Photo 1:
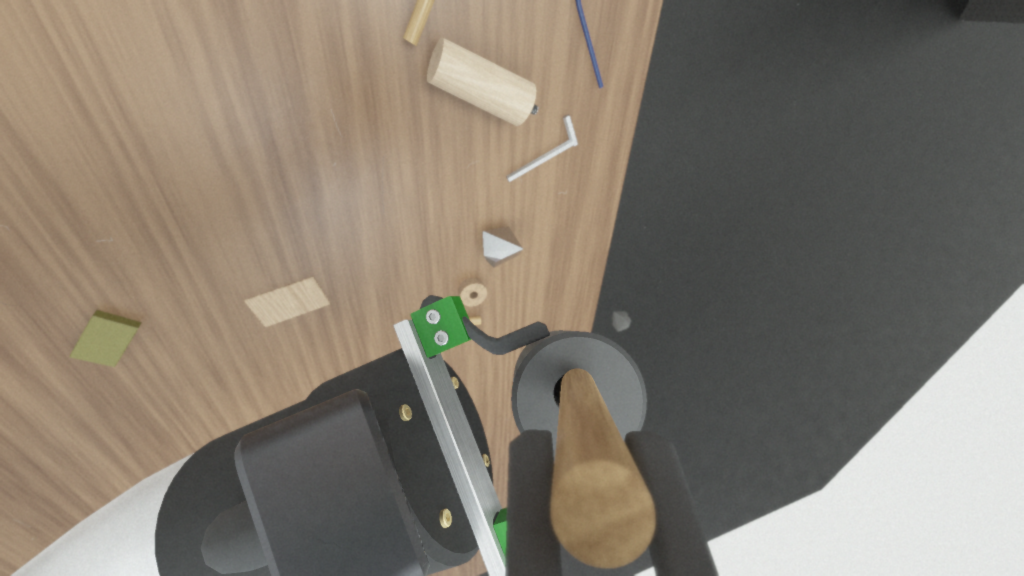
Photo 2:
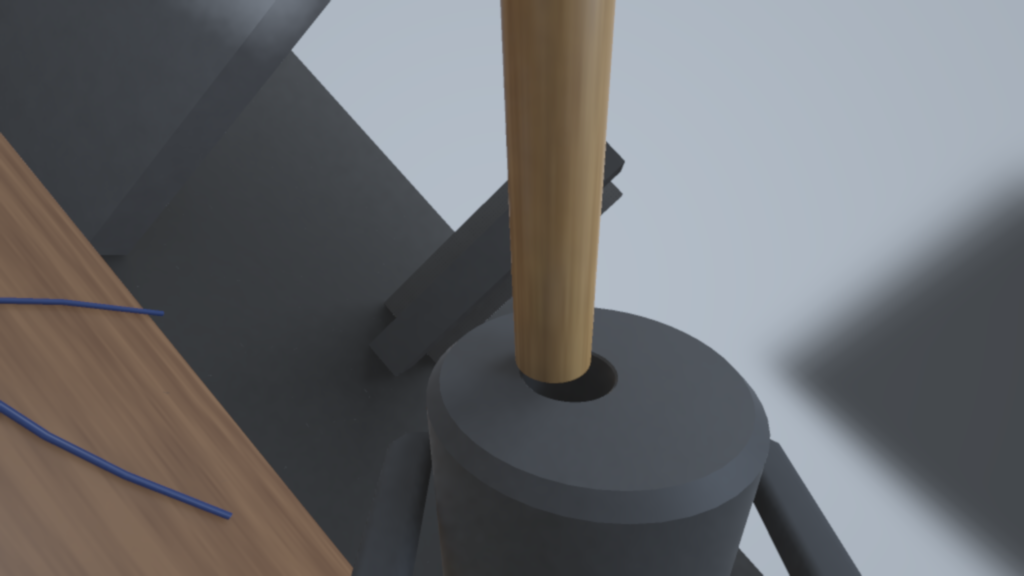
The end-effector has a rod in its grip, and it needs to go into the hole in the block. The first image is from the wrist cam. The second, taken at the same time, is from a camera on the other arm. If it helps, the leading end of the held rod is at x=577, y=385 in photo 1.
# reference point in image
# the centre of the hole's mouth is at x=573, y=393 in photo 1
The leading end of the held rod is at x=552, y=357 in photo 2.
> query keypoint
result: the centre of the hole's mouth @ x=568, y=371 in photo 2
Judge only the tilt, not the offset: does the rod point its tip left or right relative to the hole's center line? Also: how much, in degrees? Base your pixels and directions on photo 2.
right, 1 degree

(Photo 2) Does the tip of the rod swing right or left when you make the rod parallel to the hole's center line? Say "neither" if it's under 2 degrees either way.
neither

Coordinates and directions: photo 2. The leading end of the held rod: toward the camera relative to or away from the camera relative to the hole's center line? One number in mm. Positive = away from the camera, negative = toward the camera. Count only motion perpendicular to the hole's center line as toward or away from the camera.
2

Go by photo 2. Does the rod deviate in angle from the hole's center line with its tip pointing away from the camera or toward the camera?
away

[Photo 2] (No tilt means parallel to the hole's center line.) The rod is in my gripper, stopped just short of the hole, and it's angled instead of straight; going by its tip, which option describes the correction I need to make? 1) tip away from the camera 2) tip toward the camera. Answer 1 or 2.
2
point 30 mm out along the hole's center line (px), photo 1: x=590, y=414
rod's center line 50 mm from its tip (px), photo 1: x=585, y=426
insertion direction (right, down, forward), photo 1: [0.02, 0.10, 0.99]
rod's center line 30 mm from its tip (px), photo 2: x=555, y=116
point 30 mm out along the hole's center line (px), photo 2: x=583, y=121
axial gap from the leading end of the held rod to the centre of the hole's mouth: 1 mm
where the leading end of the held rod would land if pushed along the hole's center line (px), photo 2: x=552, y=361
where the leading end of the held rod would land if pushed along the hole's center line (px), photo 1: x=577, y=384

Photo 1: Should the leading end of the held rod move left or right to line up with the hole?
left
